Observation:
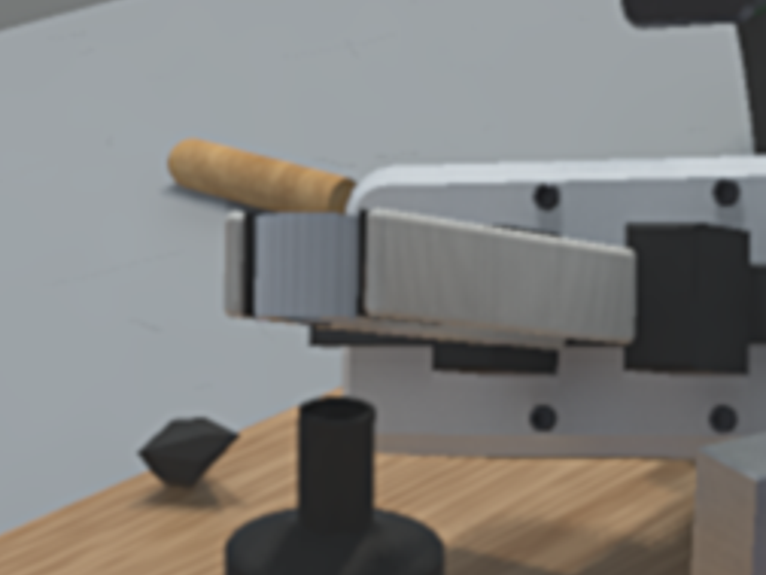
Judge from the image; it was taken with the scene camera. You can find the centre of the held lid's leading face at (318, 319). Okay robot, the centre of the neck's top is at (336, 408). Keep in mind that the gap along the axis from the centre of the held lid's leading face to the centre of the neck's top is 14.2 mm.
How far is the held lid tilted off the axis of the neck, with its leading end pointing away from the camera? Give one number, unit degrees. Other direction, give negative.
-22
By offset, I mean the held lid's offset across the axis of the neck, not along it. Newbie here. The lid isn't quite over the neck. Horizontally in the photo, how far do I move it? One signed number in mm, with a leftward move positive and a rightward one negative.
-2.8 mm
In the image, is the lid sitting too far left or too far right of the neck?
Left
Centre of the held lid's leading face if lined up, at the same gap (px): (337, 317)
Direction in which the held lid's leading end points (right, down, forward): [-0.01, 1.00, -0.06]
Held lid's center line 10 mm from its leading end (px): (320, 250)
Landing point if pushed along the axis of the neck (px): (317, 410)
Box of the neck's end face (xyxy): [297, 394, 376, 422]
